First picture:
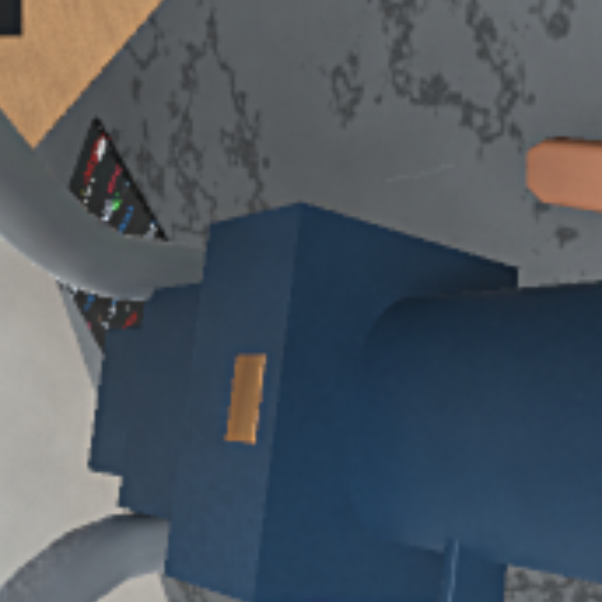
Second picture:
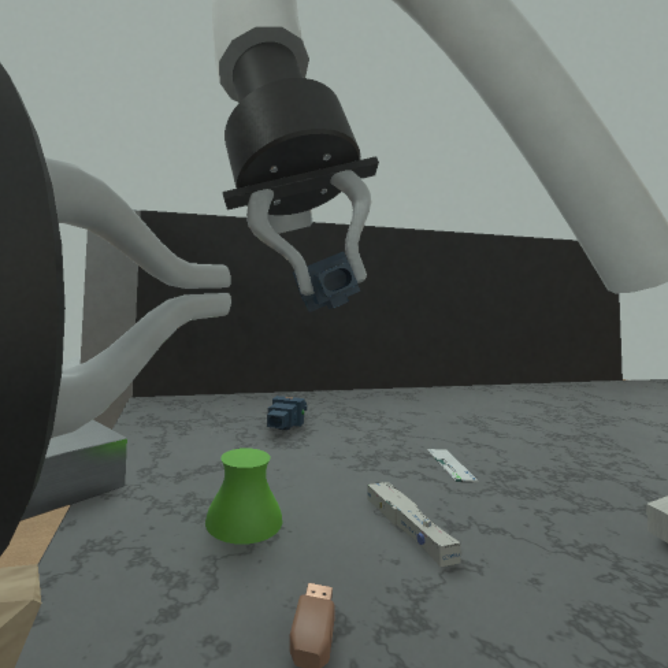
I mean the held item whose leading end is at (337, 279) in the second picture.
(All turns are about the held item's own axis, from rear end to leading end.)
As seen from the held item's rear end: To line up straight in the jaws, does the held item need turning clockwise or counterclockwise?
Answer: Counterclockwise

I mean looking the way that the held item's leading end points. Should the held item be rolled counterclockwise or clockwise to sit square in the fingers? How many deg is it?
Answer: 8.5 degrees counterclockwise
